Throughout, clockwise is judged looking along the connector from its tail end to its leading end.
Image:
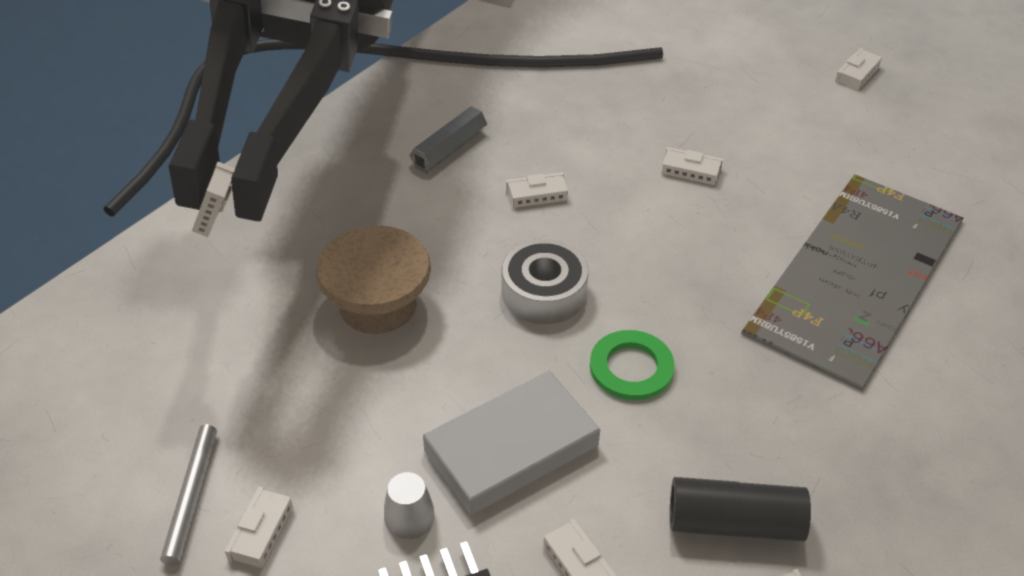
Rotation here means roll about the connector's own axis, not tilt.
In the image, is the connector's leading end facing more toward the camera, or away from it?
Toward
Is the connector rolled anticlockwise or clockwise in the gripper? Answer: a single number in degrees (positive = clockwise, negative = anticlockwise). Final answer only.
-18
